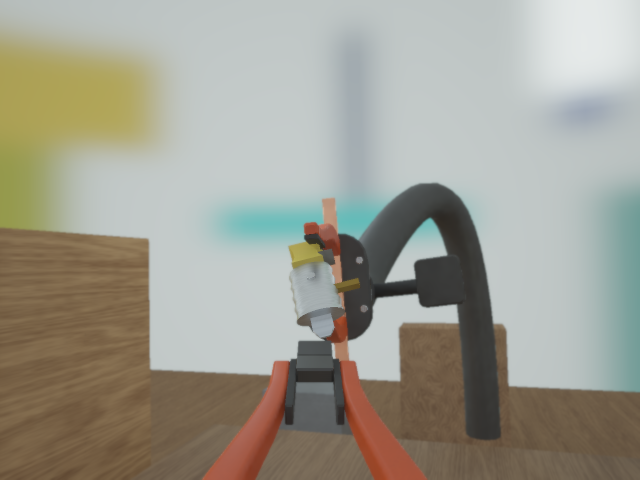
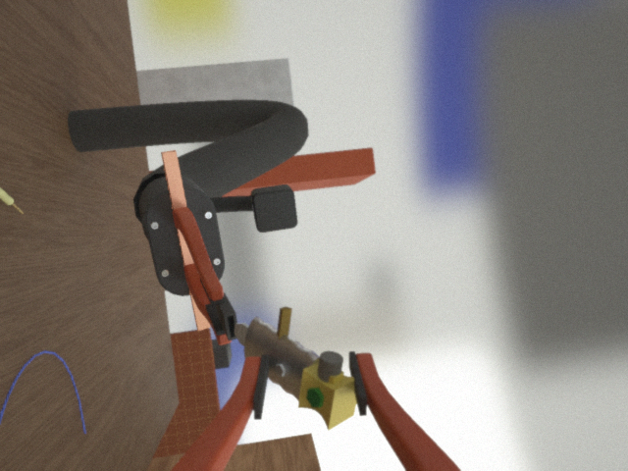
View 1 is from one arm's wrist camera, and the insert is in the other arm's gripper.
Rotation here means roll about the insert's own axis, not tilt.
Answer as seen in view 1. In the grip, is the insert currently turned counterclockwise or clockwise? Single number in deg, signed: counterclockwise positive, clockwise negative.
+13

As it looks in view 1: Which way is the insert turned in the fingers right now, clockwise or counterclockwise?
counterclockwise

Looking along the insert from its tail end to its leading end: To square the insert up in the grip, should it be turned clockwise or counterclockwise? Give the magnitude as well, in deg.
13° counterclockwise
